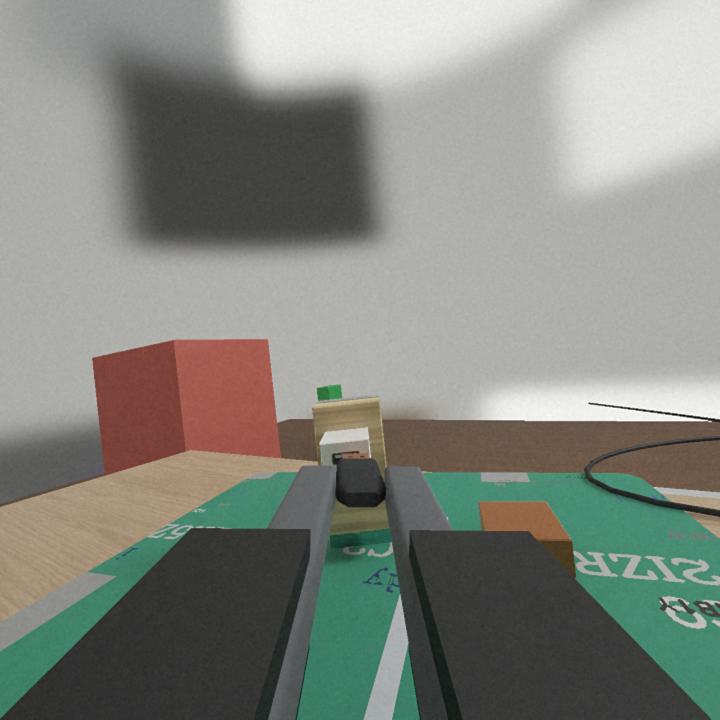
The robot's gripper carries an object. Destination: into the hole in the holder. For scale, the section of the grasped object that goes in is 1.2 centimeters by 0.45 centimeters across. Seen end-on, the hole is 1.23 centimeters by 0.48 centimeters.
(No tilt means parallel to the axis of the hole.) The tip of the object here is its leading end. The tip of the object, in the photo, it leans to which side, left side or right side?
left

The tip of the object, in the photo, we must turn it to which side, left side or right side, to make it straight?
right

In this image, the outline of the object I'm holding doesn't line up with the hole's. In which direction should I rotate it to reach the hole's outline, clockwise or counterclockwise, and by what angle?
Counterclockwise, 6.5°.

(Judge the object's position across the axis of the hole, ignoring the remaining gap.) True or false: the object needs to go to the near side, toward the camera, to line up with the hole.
False

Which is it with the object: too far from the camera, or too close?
Too close to the camera, 1.0 mm.

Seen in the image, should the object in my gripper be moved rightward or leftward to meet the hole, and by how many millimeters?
Leftward, 4.4 mm
